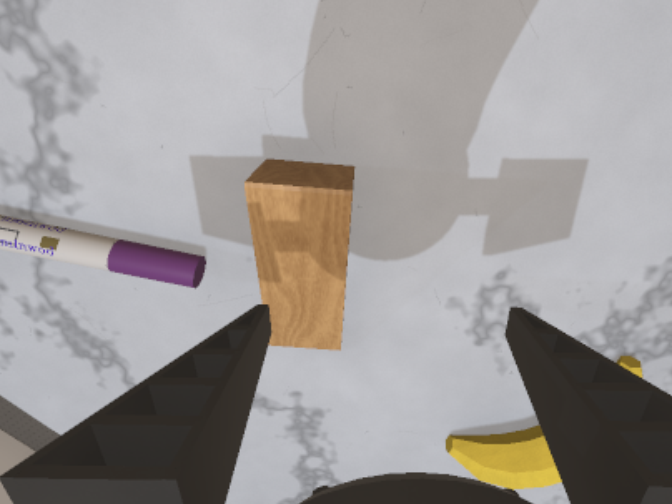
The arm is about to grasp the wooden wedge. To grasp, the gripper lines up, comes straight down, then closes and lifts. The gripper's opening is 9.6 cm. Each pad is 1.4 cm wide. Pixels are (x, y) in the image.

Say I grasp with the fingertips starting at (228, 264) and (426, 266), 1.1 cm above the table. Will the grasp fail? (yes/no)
no
